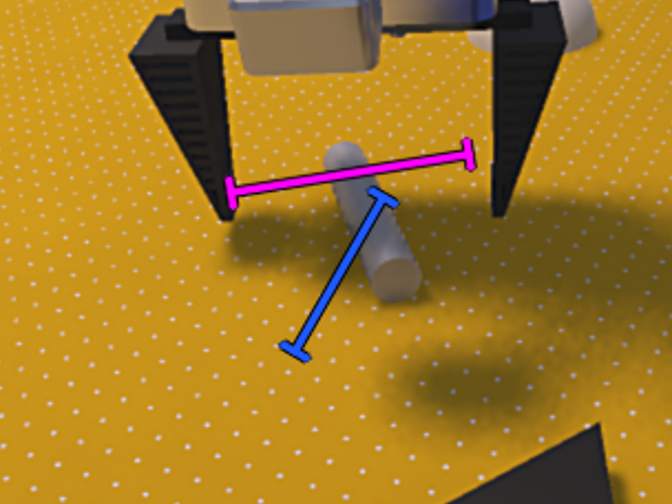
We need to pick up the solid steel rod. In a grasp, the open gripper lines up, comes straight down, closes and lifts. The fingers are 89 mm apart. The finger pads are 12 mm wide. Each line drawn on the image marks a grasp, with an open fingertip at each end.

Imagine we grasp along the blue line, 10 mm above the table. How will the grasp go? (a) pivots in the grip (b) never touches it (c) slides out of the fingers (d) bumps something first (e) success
d
